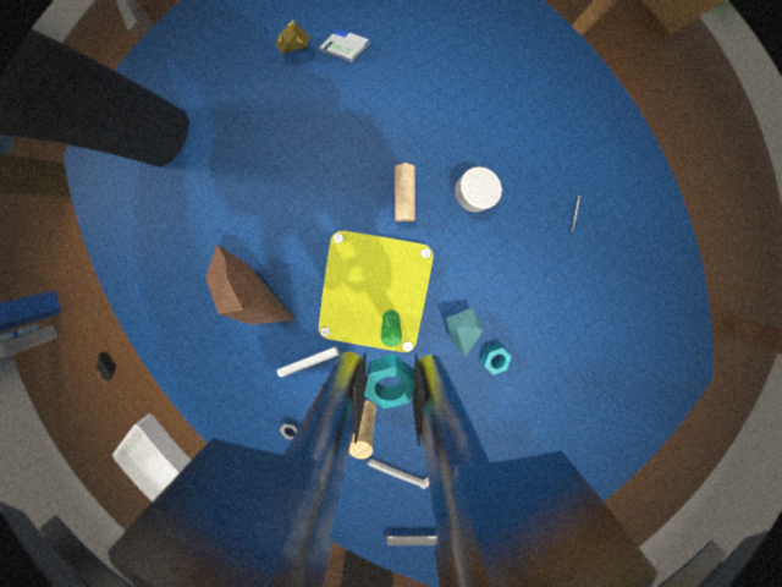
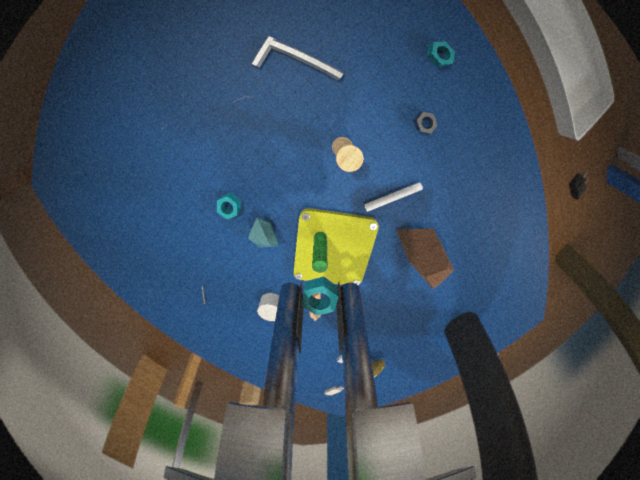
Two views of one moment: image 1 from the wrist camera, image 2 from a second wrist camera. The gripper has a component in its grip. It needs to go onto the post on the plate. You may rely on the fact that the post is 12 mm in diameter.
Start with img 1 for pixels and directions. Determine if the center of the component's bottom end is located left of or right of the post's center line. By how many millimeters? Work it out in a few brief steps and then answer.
Leading end at x=389, y=375, post at x=391, y=337
Gap along the axis ≈ 32.6 mm
Pushed straight on, it lands at x=389, y=349
Its miss has a component of 1.6 px left
Scale that way ≈ 1.85 px/mm
Offset = 1.6 / 1.85 = 0.9 mm
Answer: left, 0.9 mm

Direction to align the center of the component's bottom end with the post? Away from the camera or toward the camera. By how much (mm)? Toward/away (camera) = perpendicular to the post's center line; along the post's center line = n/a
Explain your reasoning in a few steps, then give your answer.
Img 1: leading end at x=389, y=375, post at x=391, y=337
Img 2: leading end at x=320, y=291, post at x=319, y=266
Let g be the gap along the axis, d the offset away from img 1's camera, and s the offset to the right in img 1
s ≈ -0.9 mm
In img 1 it looks 16.6 mm out along the axis: 0.31 g + 0.95 d + 0.01 s = 16.6
In img 2 it looks 14.5 mm out along the axis: 0.61 g - 0.79 d + 0.03 s = 14.5
Solving: g = 32.7 mm, d = 6.8 mm
Answer: toward, 6.8 mm

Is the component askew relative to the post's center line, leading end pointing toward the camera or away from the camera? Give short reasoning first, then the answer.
If it were straight, the component would be seen about 26° from end-on
It's seen about 34° from end-on
Its tail end leans 34 - 26 = 8° away from the camera, so its leading end points toward the camera
Answer: toward

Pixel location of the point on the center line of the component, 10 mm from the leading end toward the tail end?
x=389, y=388

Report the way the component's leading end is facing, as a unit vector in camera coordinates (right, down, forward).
[-0.03, -0.29, 0.96]

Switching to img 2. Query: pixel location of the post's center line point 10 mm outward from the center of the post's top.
x=319, y=275

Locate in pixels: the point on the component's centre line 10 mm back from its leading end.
x=319, y=301

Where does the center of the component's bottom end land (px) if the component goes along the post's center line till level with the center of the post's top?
x=320, y=259

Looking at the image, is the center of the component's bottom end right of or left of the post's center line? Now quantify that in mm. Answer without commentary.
right, 0.6 mm
